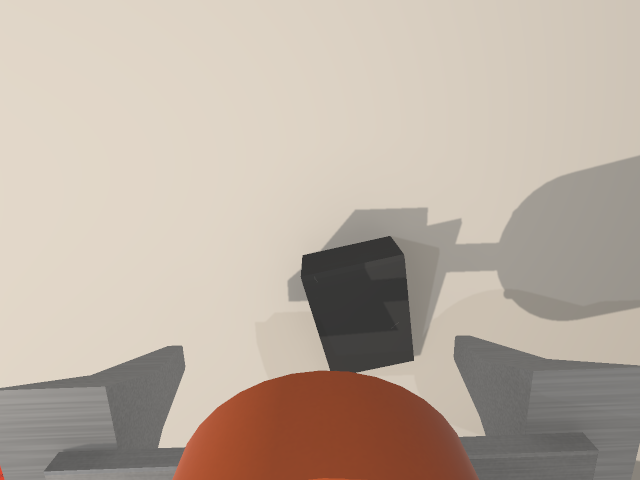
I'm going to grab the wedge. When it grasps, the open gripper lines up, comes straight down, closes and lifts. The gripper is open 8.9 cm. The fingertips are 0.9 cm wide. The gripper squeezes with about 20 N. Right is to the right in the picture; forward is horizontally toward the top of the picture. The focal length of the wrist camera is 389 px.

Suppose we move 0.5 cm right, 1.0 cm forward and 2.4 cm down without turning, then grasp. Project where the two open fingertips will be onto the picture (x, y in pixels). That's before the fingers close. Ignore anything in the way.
(214, 297) and (447, 289)

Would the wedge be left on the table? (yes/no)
no
